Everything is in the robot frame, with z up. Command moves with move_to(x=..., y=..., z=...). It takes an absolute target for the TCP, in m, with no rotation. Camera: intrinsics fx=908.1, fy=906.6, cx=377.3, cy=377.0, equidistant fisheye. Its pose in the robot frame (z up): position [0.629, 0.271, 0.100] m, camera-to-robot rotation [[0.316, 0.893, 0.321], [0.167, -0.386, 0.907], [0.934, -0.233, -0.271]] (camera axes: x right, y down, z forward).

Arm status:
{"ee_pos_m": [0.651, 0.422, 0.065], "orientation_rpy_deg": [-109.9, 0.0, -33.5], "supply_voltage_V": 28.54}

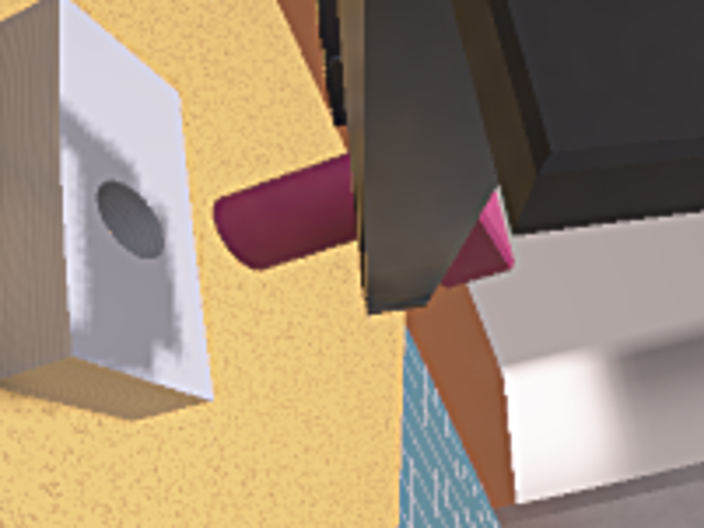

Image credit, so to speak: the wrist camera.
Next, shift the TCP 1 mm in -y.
move_to(x=0.651, y=0.421, z=0.065)

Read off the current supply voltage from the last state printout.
28.54 V
